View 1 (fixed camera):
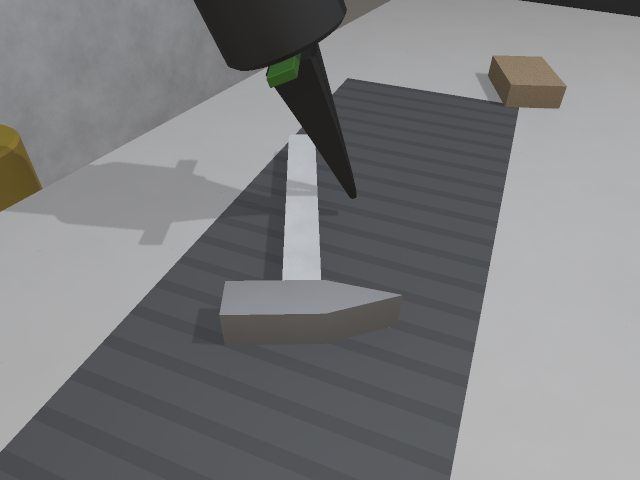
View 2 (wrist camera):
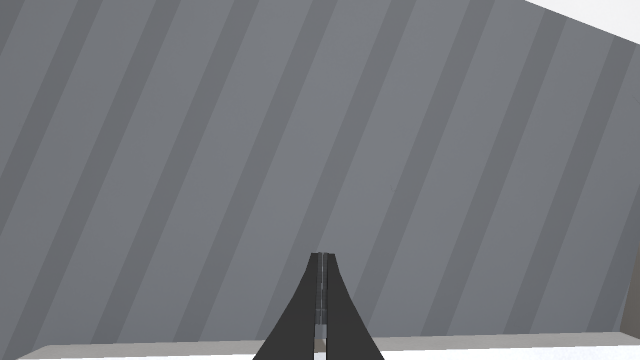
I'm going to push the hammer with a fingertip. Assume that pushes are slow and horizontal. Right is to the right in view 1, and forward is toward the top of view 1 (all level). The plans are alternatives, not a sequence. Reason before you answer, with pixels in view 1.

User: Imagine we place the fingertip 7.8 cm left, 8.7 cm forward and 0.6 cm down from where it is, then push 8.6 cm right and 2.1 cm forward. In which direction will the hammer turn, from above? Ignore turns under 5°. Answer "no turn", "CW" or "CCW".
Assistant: Center of mass: (296, 297)
Path: (264, 147) to (355, 137)
Looking along the push, its line passes 19.3 cm left of the center of mass.
Pushing on the left turns it clockwise.
Answer: CW

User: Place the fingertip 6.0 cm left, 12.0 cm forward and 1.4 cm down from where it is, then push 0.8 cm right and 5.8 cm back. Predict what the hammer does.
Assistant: Center of mass: (296, 297)
Path: (286, 137) to (291, 168)
Looking along the push, its line passes 1.1 cm left of the center of mass.
The fingertip meets that side 39° from head-on, so it slides along it, and the force ends up near the center of mass.
Answer: It slides along with almost no turn.

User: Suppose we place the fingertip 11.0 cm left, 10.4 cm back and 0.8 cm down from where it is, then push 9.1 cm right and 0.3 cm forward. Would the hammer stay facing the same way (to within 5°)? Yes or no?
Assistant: Center of mass: (296, 297)
Path: (185, 301) to (332, 299)
The line of the push goes through the center of mass.
That leaves almost no lever to turn it.
Answer: Yes

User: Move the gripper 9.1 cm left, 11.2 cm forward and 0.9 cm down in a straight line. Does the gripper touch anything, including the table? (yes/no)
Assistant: Path of the gripper's tip: (354, 196) to (253, 136)
Height above the table: 1.9 cm to 1.0 cm
After 3.9 cm, a finger hits the hammer at (316, 176).
Answer: yes

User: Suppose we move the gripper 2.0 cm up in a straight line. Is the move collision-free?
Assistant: Path of the gripper's tip: (354, 196) to (355, 174)
Height above the table: 1.9 cm to 3.9 cm
Nothing is in the way.
Answer: Yes

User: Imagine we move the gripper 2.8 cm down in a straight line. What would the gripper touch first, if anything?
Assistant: Path of the gripper's tip: (354, 196) to (352, 224)
Height above the table: 1.9 cm to -0.9 cm
After 1.9 cm, a finger hits the table at (350, 216).
Answer: The table
